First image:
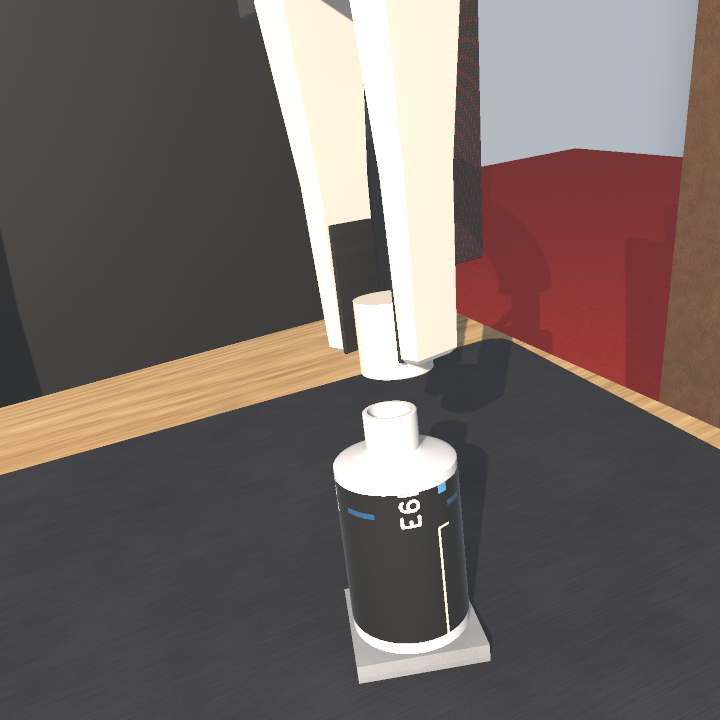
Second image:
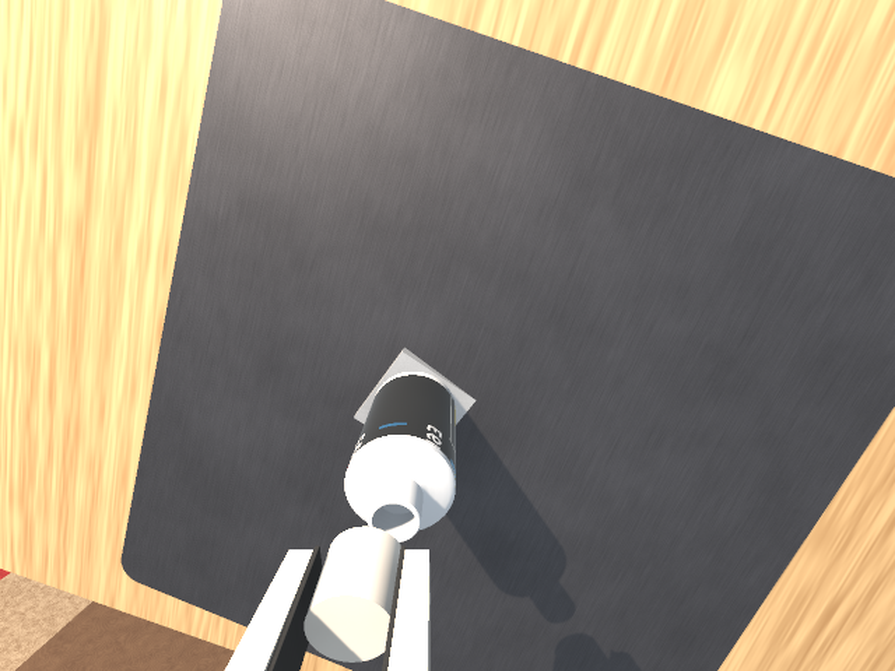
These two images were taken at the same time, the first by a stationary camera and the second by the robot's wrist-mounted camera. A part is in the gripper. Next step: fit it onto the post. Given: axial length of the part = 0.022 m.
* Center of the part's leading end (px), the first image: [397, 369]
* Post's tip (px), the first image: [389, 409]
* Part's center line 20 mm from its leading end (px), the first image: [390, 304]
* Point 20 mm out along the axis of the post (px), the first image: [382, 348]
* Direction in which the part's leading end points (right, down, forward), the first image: [0.11, 0.96, 0.27]
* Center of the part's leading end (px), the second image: [366, 556]
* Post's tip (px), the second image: [393, 522]
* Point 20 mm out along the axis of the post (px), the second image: [384, 573]
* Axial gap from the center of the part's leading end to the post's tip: 1.4 cm
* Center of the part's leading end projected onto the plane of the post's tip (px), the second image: [375, 521]
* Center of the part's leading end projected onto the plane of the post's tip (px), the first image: [401, 413]

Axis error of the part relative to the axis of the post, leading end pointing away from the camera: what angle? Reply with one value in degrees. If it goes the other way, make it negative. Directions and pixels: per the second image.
0

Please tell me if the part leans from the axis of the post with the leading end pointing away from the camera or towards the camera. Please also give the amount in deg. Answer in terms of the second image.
0°

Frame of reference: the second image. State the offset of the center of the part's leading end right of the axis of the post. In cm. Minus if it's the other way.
-0.6

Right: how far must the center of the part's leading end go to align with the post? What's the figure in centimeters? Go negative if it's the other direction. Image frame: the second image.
0.6

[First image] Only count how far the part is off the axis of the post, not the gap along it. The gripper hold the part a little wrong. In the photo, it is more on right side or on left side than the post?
Right side
